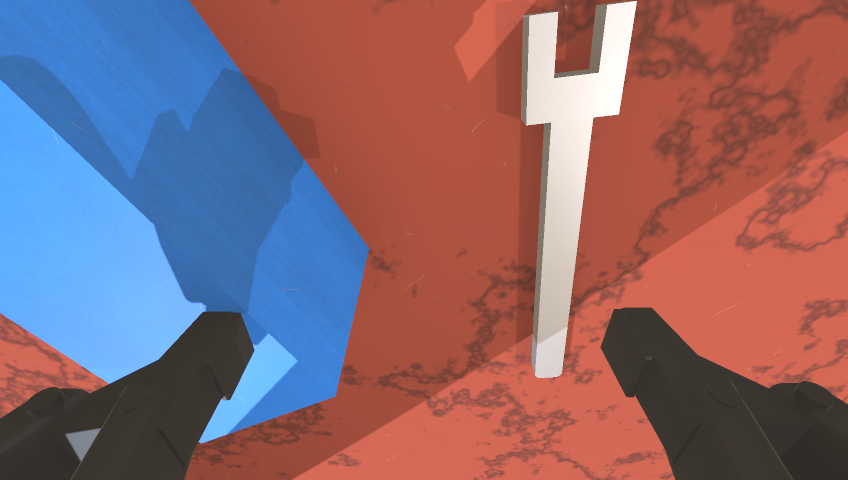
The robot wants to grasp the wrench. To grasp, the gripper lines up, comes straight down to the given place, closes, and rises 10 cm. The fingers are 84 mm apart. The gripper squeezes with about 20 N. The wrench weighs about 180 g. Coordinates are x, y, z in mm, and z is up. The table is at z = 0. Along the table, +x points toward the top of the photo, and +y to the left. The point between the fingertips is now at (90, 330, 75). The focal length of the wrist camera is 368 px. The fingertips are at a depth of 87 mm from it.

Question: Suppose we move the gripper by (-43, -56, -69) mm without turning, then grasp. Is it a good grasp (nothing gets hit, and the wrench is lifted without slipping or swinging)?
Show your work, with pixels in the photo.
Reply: Open fingertips: (456, 285) and (640, 283)
Their height above the table: 5 mm
Way in: clear.
The fingers overlap it by 3 mm from their tips.
Width at the pads: 14 mm
Once gripped, the pads press on it head-on.
Weight: about 180 g
Center of mass: (558, 225), 30 mm horizontally from the middle of where it's gripped
The pads can hold that.
Answer: Yes.

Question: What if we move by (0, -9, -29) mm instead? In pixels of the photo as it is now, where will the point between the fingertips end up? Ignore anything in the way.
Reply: (455, 259)

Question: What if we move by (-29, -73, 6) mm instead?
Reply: (705, 426)
